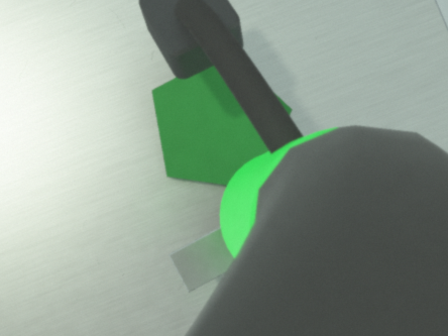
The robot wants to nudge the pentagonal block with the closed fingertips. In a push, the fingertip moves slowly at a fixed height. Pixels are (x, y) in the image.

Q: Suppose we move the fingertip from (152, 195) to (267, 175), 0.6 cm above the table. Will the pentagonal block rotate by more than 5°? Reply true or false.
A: true
